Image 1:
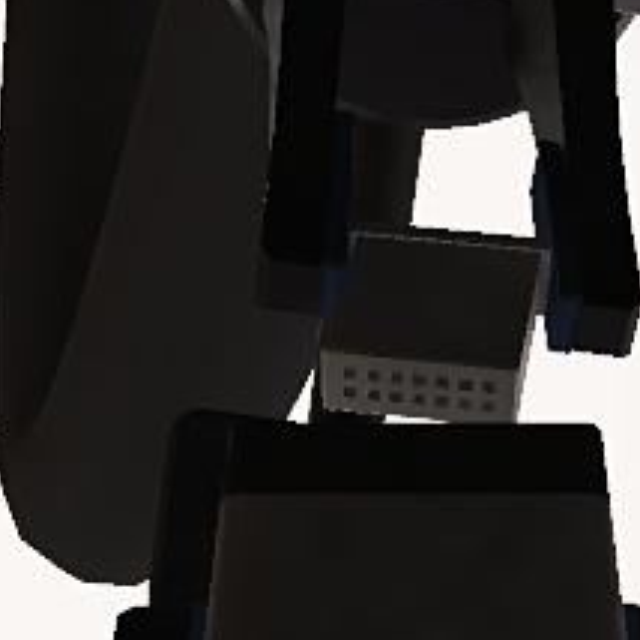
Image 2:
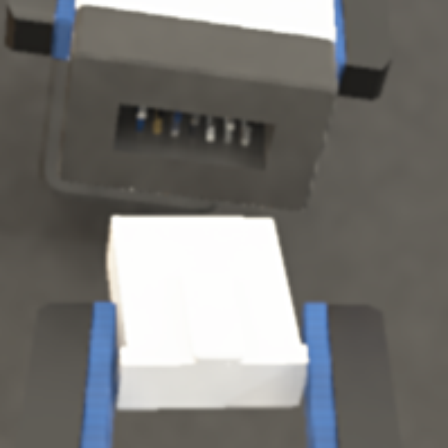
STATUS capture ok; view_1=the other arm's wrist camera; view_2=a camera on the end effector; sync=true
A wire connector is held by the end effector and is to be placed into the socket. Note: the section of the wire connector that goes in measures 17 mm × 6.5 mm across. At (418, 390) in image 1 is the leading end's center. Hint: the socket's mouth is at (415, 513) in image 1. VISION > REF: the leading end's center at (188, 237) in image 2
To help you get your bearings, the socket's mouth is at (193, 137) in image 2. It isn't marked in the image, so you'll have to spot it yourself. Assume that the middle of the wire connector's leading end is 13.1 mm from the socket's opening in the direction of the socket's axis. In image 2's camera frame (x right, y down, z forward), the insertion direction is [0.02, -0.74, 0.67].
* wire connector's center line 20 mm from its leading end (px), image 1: (450, 264)
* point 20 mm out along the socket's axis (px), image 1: (415, 371)
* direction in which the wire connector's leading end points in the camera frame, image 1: [-0.15, 0.67, -0.73]
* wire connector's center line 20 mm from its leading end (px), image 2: (212, 382)
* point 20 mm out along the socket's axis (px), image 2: (188, 264)
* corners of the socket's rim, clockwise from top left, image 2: (119, 103), (276, 124), (264, 170), (112, 150)
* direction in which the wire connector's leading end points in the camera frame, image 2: [-0.13, -0.75, 0.64]
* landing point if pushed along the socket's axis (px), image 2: (192, 157)
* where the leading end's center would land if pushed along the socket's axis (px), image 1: (419, 485)
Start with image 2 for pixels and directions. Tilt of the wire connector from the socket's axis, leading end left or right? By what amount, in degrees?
left, 9 deg
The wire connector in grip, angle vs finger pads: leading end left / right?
left
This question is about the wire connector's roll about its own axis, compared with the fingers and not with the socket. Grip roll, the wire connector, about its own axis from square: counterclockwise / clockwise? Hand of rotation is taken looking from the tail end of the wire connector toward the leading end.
clockwise
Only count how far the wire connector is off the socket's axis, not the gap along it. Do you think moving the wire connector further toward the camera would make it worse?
No
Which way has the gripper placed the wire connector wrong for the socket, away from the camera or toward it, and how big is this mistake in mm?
Away from the camera, 2.9 mm.
